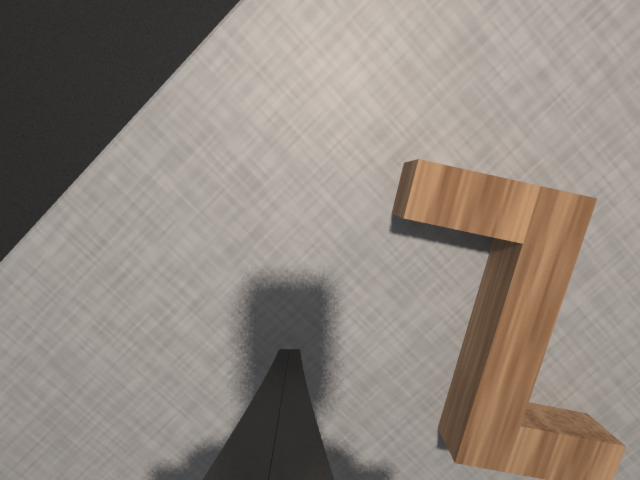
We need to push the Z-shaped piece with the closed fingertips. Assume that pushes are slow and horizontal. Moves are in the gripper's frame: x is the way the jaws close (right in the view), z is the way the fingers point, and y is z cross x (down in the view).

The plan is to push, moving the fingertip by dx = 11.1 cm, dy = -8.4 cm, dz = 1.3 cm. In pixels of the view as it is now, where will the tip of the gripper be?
(598, 134)

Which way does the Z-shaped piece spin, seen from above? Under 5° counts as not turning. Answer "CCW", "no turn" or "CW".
CW

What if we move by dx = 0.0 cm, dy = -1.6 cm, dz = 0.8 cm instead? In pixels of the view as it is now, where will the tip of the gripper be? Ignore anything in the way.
(290, 308)

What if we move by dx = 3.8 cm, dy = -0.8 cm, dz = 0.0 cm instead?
(388, 337)

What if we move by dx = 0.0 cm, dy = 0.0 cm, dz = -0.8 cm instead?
(288, 367)
